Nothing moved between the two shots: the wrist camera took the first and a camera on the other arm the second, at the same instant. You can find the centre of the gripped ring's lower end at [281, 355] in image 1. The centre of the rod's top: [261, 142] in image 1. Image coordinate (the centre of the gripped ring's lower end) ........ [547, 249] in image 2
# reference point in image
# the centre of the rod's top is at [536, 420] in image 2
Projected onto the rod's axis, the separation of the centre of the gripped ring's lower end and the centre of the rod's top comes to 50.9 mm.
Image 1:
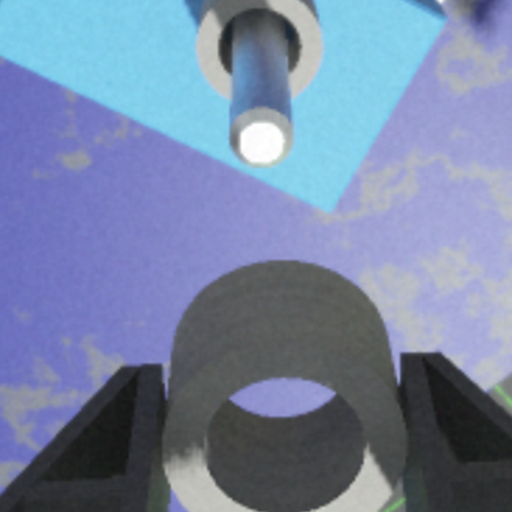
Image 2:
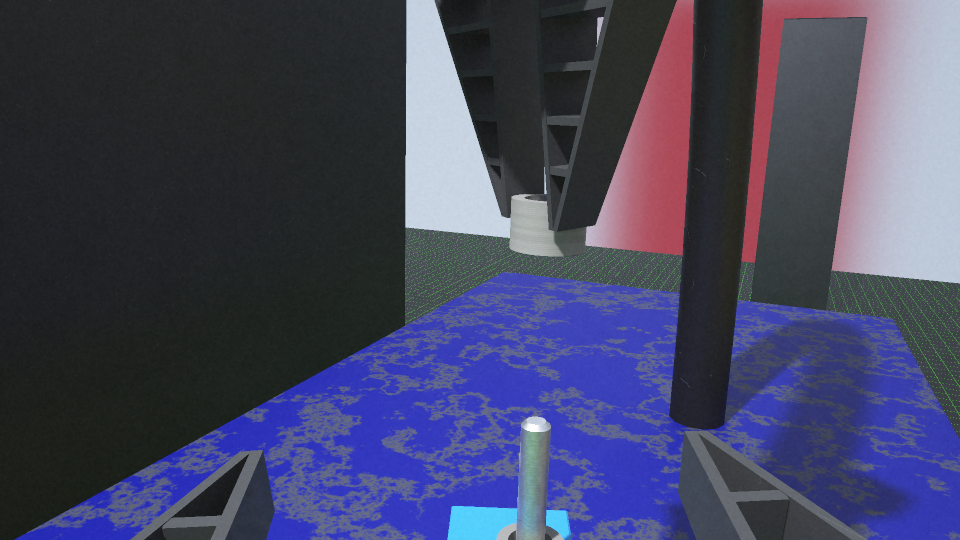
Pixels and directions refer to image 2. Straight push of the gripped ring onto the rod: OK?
Yes. It's lined up and straight, so guide it straight on.
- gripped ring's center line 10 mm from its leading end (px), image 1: [283, 419]
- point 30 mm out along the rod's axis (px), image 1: [263, 249]
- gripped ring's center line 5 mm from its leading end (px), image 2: [548, 231]
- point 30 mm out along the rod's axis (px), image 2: [541, 321]
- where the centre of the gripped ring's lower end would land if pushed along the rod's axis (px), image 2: [538, 422]
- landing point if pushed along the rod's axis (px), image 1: [272, 143]
